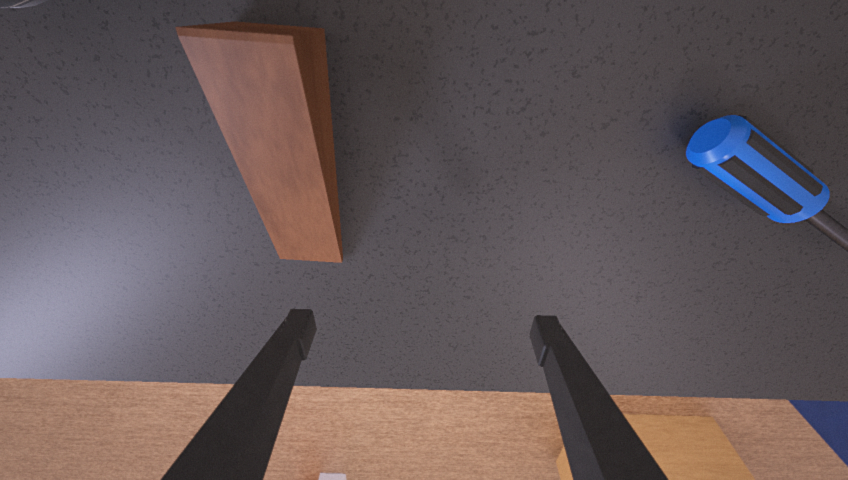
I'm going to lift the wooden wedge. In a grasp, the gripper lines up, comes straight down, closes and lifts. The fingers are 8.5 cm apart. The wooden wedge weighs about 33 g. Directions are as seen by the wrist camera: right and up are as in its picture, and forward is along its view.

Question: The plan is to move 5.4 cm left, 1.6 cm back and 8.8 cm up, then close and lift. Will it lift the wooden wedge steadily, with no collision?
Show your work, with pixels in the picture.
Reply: Open fingertips: [144, 76] and [389, 82]
Their height above the table: 0.8 cm
Way in: clear.
The fingers overlap it by 2.2 cm from their tips.
Width at the pads: 2.9 cm
Once gripped, the pads press on it head-on.
Weight: about 33 g
Center of mass: [284, 139], 2.0 cm horizontally from the middle of where it's gripped
The pads can hold that.
Answer: Yes.

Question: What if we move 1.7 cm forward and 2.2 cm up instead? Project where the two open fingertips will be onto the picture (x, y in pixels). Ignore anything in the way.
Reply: [327, 262] and [519, 267]
